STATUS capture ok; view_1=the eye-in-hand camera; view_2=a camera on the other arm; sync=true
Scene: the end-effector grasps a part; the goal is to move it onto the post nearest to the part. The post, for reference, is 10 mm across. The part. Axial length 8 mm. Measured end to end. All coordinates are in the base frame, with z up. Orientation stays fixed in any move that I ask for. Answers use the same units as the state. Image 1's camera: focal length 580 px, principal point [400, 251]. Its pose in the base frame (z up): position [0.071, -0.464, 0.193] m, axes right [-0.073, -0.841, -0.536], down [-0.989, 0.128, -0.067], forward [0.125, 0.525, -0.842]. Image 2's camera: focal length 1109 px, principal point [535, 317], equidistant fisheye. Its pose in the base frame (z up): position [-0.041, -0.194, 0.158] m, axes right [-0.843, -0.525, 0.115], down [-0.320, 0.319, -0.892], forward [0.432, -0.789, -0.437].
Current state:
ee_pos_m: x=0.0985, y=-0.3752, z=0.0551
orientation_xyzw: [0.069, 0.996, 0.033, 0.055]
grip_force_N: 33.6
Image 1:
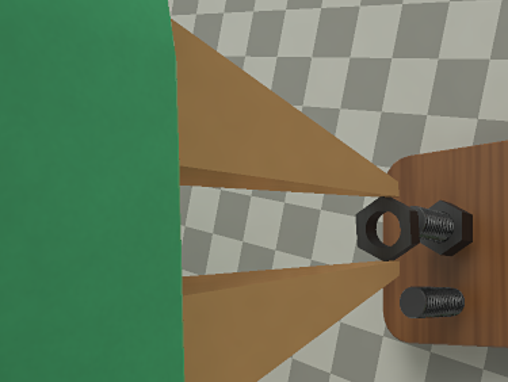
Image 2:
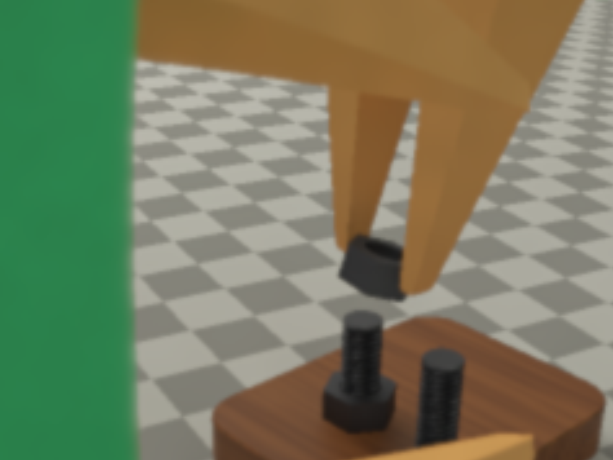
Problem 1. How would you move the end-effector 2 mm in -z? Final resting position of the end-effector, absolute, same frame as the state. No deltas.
x=0.0985, y=-0.3752, z=0.0531

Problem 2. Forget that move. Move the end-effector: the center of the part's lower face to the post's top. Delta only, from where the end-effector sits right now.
x=0.0032, y=-0.0007, z=-0.0100
